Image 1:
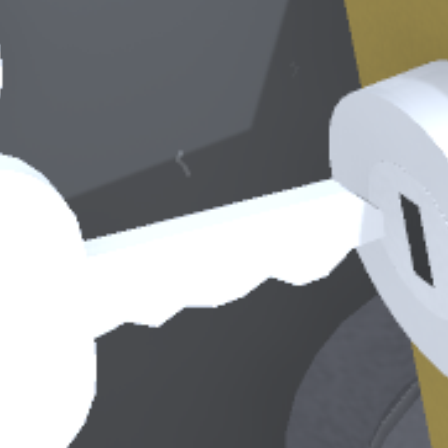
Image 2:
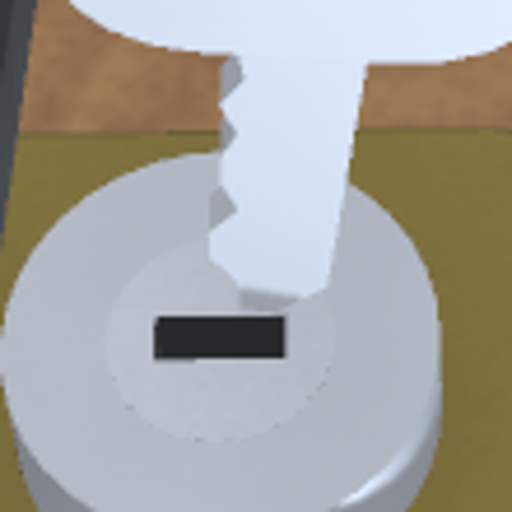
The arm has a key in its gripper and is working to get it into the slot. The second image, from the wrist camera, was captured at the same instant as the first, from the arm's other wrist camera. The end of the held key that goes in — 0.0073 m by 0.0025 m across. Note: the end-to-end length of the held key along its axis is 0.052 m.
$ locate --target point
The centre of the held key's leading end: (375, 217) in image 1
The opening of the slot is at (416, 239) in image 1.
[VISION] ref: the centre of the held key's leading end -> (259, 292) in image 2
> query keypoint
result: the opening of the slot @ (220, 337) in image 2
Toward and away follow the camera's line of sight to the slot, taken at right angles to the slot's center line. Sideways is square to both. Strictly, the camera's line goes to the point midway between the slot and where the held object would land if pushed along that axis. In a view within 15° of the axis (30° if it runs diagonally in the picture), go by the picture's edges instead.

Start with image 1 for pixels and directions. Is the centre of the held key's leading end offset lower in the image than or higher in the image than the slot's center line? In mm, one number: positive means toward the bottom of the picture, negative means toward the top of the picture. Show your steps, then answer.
Tip at (375, 217), slot at (416, 239)
Gap along the axis ≈ 2.5 mm
Pushed straight in, it lands at (400, 207)
Its miss has a component of 36.5 px toward the top of the picture
Scale that way ≈ 13.1 px/mm
Offset = 36.5 / 13.1 = 2.8 mm
Final answer: -2.8

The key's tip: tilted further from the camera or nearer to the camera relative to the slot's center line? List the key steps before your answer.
If it were straight, the key would be seen about 67° from end-on
It's seen about 63° from end-on
Its tail end leans 67 - 63 = 4° nearer to the camera, so its tip points further from the camera
Final answer: further
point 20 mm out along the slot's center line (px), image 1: (202, 328)
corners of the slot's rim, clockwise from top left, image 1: (398, 191), (419, 206), (434, 288), (414, 272)
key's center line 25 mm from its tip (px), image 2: (296, 43)
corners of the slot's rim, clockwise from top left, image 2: (155, 317), (287, 315), (286, 358), (152, 360)
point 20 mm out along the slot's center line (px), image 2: (198, 151)
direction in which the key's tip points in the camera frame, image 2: [-0.12, 0.64, 0.75]
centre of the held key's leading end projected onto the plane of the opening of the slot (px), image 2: (261, 313)

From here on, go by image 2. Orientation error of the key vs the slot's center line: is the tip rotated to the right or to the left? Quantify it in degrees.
left, 7°
